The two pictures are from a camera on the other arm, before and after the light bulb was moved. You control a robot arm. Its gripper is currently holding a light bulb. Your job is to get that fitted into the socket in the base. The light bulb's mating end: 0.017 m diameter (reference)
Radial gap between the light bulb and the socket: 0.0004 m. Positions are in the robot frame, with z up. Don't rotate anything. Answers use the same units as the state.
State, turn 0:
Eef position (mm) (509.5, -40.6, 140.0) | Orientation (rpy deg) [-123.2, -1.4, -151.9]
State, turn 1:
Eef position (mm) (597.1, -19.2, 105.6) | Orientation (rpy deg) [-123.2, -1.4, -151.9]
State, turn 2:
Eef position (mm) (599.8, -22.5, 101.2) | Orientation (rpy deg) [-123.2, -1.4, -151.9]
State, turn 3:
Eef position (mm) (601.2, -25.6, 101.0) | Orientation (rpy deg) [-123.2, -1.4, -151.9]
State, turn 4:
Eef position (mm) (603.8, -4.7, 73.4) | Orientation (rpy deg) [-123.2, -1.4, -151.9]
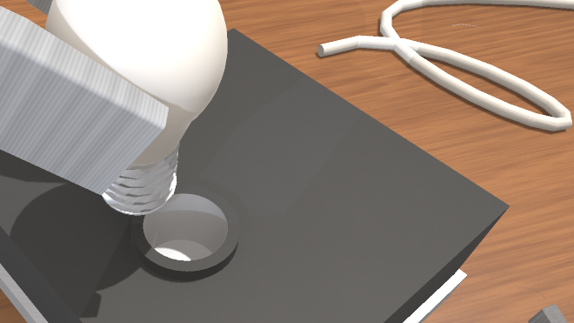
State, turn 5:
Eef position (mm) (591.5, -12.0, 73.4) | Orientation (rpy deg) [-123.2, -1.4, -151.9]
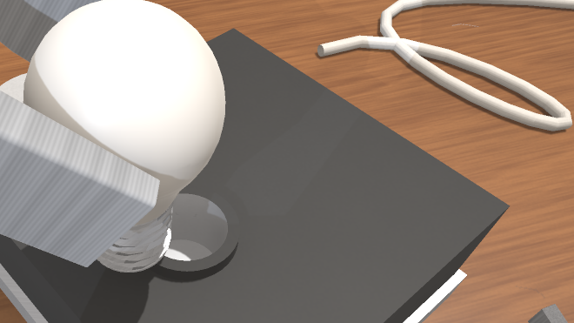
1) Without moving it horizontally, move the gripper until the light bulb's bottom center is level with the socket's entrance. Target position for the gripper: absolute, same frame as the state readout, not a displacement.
(591.5, -12.0, 71.1)
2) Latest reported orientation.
[-123.2, -1.4, -151.9]
